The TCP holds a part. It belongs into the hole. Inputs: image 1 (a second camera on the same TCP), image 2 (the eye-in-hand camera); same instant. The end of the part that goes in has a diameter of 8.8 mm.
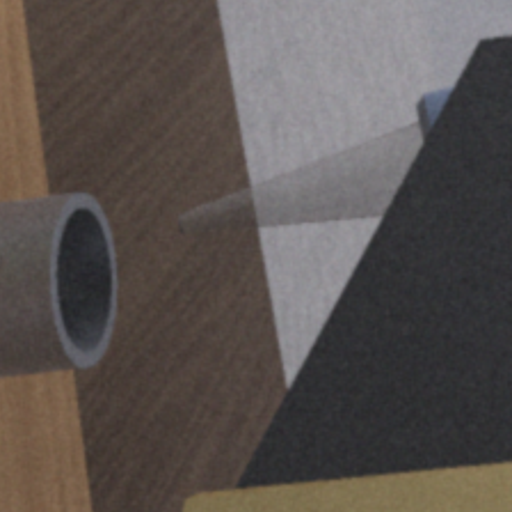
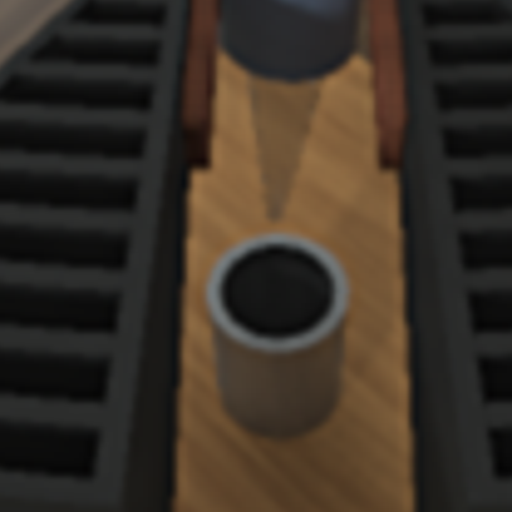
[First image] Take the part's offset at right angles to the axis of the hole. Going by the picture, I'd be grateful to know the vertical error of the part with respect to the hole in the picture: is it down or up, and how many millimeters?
Up, 3.9 mm
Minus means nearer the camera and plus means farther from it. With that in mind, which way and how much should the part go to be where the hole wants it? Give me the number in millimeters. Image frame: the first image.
-2.6 mm
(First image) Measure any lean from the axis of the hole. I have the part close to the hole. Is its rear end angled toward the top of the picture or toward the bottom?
Top
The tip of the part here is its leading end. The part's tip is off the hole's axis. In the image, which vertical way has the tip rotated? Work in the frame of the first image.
Down
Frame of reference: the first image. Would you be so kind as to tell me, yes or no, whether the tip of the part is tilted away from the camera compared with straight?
No
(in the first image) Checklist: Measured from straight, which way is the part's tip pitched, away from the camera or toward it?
The tip is pitched 9° toward the camera.
